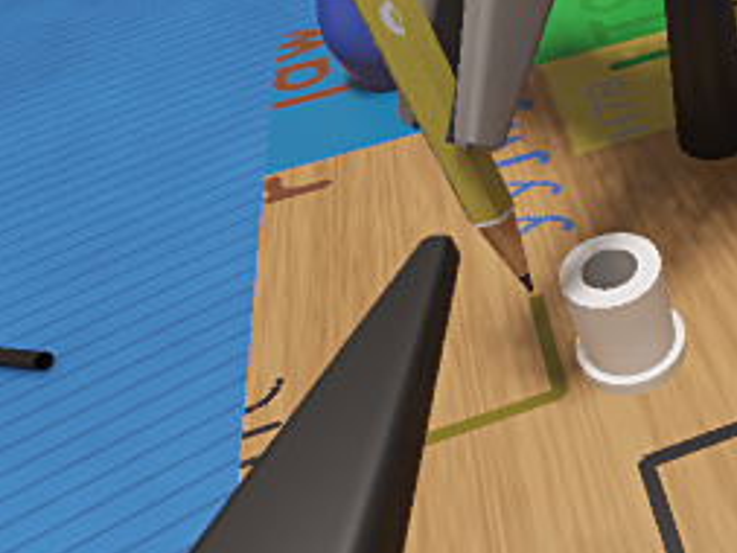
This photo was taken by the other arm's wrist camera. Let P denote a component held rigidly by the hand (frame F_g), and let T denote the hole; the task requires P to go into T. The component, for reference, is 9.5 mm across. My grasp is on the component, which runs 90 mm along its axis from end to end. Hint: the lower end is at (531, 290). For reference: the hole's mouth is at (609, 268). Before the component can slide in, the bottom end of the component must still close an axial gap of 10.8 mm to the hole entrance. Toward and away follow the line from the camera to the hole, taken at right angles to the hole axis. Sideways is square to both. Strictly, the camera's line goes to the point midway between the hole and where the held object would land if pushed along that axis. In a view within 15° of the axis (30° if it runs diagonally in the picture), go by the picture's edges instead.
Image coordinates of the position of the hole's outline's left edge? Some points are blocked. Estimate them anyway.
(581, 278)

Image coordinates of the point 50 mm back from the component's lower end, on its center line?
(415, 60)

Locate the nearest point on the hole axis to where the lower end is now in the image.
(599, 233)

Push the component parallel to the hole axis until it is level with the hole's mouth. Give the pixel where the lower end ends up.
(545, 325)

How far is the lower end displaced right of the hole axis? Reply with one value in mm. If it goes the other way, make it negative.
-16.6

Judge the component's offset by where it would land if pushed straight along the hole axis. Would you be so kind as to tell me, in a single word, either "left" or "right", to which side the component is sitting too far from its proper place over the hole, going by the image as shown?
left

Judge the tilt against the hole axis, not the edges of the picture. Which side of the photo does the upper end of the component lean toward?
The left.

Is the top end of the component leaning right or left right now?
Left

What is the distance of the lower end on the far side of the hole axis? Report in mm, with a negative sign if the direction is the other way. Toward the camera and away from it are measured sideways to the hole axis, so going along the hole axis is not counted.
-9.9

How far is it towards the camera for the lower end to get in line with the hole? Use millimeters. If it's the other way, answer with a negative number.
-9.9

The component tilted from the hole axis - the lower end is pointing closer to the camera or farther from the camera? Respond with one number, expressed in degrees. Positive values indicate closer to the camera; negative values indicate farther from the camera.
9

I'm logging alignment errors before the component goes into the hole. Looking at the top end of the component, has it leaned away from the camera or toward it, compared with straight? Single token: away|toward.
away
